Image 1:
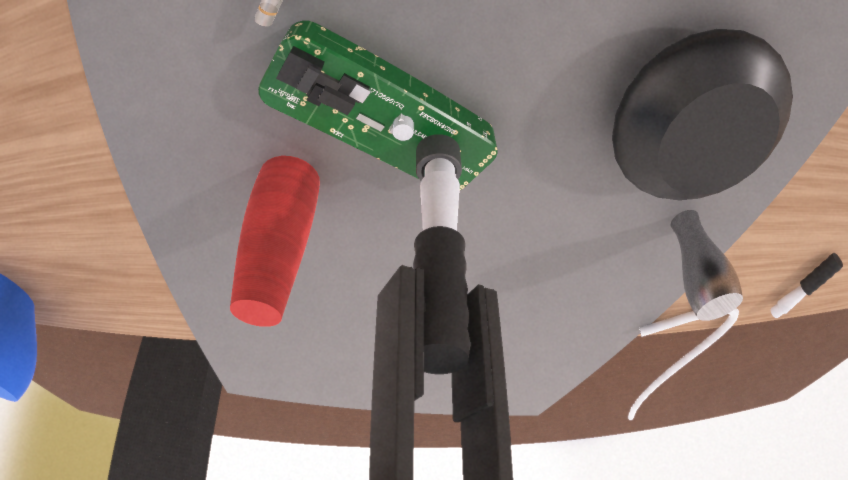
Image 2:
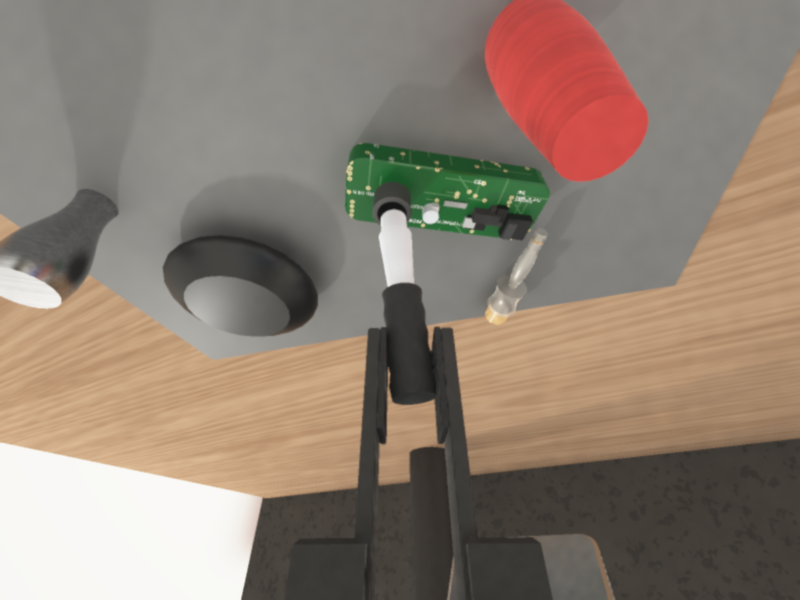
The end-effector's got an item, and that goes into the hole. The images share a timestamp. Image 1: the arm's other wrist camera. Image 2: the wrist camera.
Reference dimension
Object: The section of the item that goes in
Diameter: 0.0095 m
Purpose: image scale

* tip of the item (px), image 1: (439, 170)
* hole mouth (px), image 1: (438, 171)
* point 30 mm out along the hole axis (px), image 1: (441, 246)
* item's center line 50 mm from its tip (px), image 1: (439, 293)
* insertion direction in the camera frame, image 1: [0.00, -0.78, 0.63]
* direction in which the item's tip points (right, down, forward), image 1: [0.03, -0.68, 0.73]
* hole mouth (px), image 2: (392, 214)
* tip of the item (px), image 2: (393, 218)
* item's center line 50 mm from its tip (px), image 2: (407, 338)
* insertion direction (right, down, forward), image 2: [0.00, -0.78, 0.63]
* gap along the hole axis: 0.001 m
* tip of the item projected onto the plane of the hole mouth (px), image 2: (393, 217)
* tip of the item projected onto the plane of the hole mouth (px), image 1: (439, 168)
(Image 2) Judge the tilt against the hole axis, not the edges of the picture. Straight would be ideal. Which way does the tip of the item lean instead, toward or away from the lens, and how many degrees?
Toward the lens, 6.4°
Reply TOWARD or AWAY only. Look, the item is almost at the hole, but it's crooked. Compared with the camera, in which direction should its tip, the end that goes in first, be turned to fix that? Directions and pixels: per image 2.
AWAY
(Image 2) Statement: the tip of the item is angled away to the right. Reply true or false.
false
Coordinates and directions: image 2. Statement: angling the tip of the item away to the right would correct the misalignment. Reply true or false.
true
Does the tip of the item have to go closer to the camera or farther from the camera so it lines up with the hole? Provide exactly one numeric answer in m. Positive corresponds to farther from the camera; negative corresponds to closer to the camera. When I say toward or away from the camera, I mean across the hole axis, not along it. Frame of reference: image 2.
-0.001
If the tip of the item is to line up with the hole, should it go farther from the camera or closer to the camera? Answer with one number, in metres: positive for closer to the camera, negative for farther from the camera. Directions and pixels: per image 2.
0.001
